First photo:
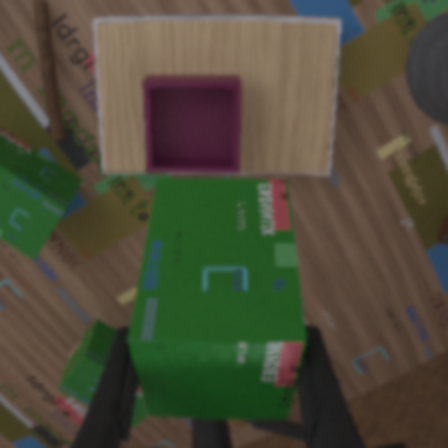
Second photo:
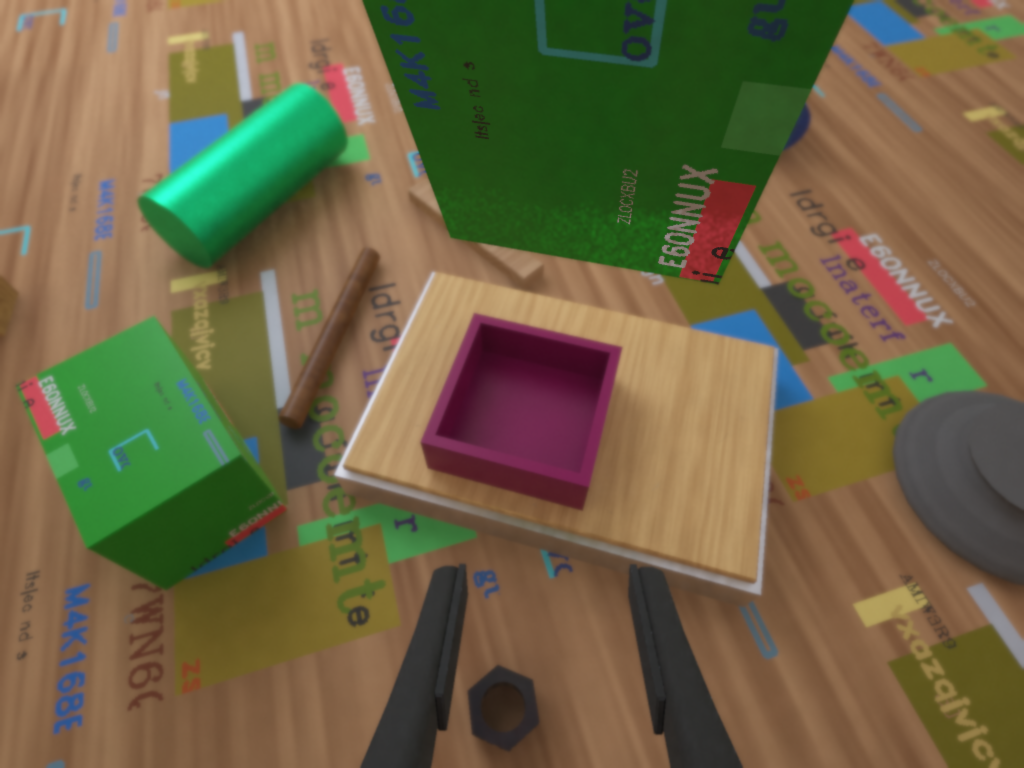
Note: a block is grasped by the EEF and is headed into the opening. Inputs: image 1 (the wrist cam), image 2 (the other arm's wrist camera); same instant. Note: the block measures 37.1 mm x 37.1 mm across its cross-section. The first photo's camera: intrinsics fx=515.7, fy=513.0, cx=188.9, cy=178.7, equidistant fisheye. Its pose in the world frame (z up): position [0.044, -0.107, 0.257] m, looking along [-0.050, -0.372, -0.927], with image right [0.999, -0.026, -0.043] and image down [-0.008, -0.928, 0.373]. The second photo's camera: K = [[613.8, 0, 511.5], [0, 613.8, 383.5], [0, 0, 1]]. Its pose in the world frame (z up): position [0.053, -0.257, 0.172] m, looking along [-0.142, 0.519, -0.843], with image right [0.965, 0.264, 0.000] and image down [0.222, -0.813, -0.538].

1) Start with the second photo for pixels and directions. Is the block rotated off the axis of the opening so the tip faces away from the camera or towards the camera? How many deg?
away, 15 degrees

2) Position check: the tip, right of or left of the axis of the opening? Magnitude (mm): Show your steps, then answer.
Tip at (607, 149), opening at (526, 392)
Gap along the axis ≈ 82.7 mm
Pushed straight in, it lands at (565, 424)
Its miss has a component of 41.7 px right
Scale that way ≈ 3.81 px/mm
Offset = 41.7 / 3.81 = 10.9 mm
Answer: right, 10.9 mm

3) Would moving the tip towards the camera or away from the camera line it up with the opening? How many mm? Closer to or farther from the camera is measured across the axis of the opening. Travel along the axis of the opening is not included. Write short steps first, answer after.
The second photo: tip at (607, 149), opening at (526, 392)
The first photo: tip at (222, 225), opening at (192, 128)
Let g be the gap along the axis, d the offset away from the second photo's camera, and s the offset to the right in the second photo
s ≈ 11.0 mm
In the second photo it looks 35.6 mm out along the axis: 0.53 g + 0.85 d - 0.05 s = 35.6
In the first photo it looks 28.2 mm out along the axis: 0.28 g - 0.91 d - 0.3 s = 28.2
Solving: g = 82.8 mm, d = -9.1 mm
Answer: away, 9.1 mm

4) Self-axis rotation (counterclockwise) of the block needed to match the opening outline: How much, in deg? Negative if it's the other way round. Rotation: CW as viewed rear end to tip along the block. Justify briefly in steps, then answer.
Across its tip, its midline runs from (484, 132) to (738, 168)
Matched to the opening, that would run from (485, 130) to (738, 170)
So it's rolled about 1° counterclockwise
Answer: -1

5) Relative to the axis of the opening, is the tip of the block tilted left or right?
right
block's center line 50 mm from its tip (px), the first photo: (217, 365)
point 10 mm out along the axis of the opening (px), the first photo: (191, 135)
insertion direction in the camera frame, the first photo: [0.04, -0.37, 0.93]
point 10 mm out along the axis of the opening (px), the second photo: (527, 371)
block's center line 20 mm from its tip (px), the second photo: (615, 33)
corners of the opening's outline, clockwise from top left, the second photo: (480, 322), (610, 352), (580, 473), (435, 435)
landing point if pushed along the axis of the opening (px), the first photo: (219, 142)

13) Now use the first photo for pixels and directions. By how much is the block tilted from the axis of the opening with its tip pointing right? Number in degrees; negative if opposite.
1

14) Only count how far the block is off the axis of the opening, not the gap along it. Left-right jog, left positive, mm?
12.6 mm

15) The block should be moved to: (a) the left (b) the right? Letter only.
a
